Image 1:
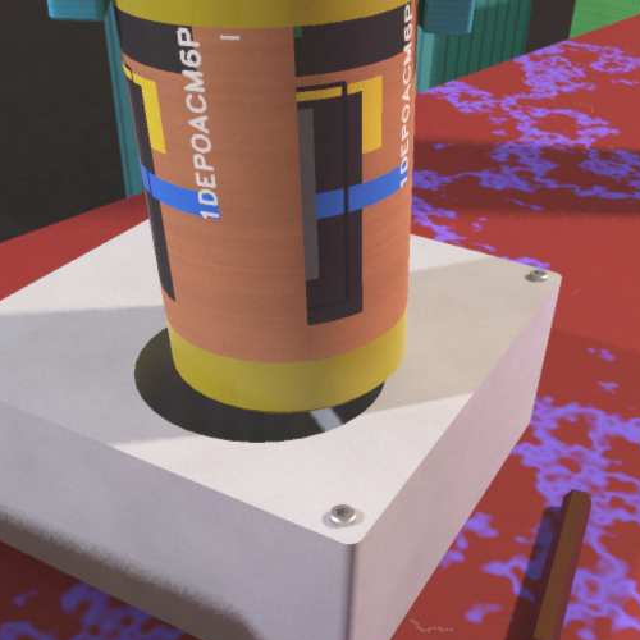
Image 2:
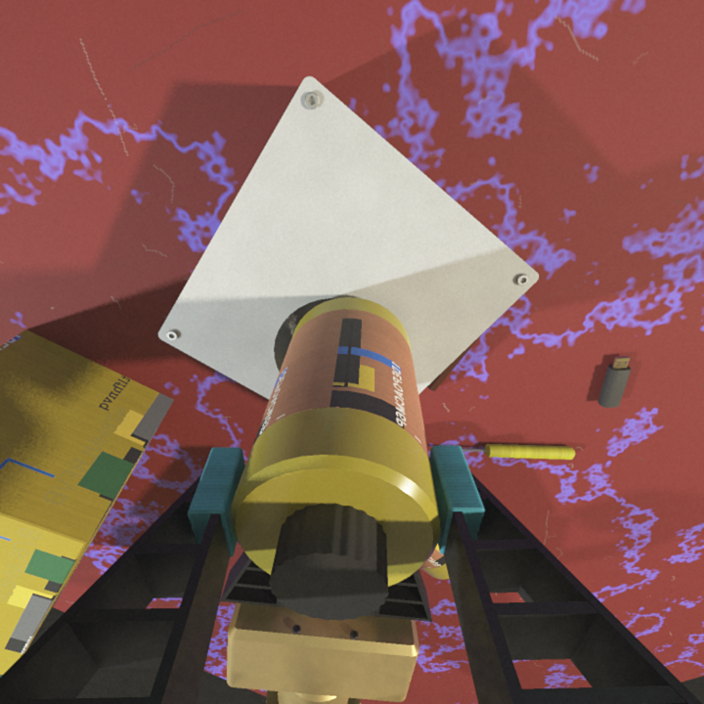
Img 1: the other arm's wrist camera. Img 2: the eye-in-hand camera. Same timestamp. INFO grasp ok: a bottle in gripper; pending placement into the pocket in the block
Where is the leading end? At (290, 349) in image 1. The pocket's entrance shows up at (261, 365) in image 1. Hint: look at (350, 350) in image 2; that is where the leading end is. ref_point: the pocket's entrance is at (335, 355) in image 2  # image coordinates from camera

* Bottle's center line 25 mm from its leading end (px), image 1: (283, 247)
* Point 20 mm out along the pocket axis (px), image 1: (259, 284)
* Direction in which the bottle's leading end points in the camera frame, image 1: [0.01, 0.77, 0.64]
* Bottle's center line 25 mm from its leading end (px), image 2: (347, 382)
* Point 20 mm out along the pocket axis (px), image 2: (334, 380)
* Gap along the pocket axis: 1.5 mm
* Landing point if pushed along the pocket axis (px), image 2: (350, 348)
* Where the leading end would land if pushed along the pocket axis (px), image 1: (290, 355)
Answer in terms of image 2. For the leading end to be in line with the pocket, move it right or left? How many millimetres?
6.6 mm left
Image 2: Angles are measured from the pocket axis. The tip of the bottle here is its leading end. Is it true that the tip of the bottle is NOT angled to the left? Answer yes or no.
yes
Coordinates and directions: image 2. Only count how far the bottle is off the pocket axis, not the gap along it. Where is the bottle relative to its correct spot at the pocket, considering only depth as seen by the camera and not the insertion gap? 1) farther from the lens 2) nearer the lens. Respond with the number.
2
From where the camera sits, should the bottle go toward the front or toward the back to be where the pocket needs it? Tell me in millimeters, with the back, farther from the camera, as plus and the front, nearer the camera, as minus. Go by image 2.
+3.7 mm
